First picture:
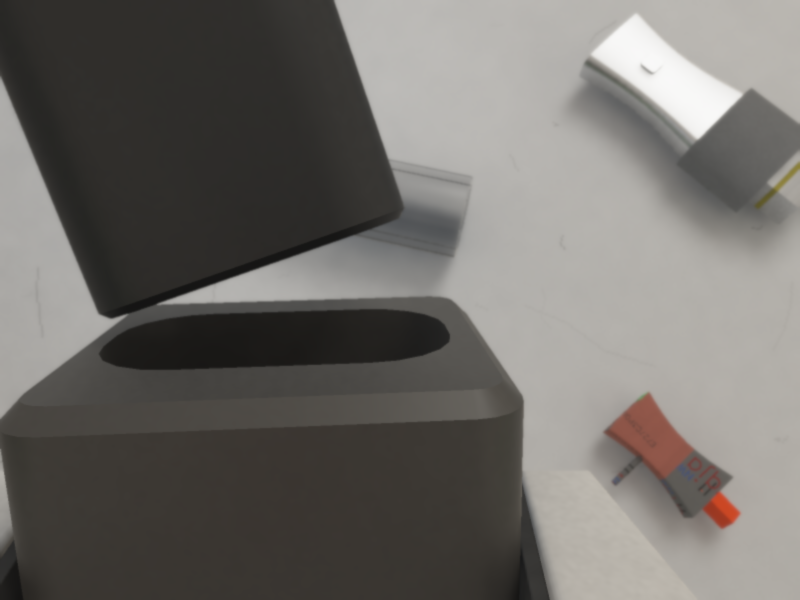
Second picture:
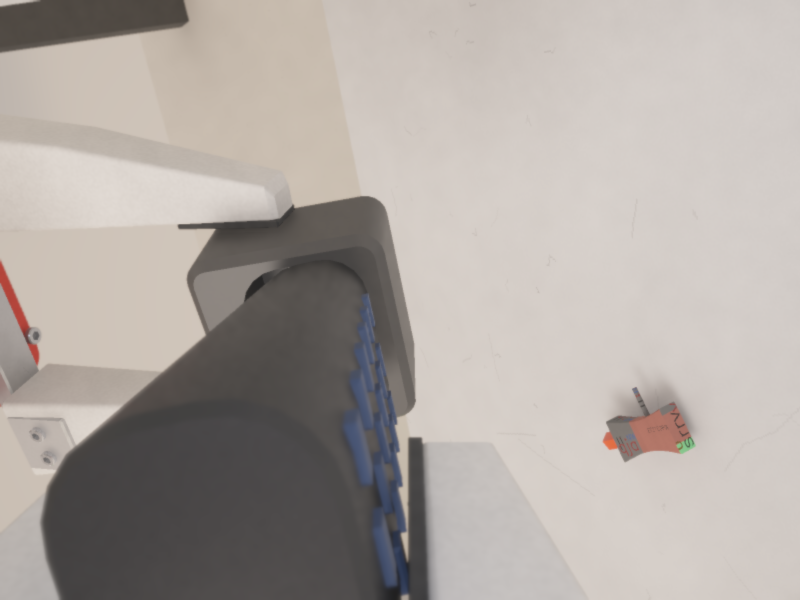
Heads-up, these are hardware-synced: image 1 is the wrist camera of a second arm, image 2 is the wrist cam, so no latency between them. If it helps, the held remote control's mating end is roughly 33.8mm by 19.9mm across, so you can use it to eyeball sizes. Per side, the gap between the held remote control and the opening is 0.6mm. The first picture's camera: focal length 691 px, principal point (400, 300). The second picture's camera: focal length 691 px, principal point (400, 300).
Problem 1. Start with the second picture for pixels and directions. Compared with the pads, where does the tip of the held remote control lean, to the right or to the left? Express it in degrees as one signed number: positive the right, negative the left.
-2
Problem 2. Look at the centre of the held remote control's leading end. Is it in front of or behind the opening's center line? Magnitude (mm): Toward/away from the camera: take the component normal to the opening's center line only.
In front, 4 mm
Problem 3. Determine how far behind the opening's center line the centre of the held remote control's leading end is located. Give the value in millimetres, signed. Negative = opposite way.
-4
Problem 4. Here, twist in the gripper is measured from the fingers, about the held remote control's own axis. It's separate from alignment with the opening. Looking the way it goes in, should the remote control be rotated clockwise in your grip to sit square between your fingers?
Yes
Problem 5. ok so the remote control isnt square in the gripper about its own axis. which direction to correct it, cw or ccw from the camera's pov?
cw
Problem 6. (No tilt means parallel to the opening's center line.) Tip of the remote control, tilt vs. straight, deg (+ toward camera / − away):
-19°
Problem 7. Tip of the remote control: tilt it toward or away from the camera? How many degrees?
Toward, 19°
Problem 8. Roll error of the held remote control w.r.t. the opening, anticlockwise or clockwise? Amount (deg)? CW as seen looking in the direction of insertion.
Anticlockwise, 2°
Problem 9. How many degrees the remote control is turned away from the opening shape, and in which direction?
2° counterclockwise
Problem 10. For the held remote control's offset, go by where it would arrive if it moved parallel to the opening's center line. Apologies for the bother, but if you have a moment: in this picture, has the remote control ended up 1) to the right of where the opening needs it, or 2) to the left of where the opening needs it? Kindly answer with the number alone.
1
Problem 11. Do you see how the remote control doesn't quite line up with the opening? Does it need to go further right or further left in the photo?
It needs to go further left.
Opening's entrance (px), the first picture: (281, 335)
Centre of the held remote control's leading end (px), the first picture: (260, 265)
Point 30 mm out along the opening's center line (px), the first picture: (264, 31)
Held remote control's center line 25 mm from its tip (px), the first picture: (175, 40)
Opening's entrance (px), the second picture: (309, 345)
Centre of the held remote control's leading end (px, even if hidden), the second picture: (326, 349)
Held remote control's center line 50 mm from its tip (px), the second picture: (295, 447)
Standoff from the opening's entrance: 7 mm
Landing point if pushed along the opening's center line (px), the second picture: (330, 331)
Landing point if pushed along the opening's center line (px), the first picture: (264, 324)
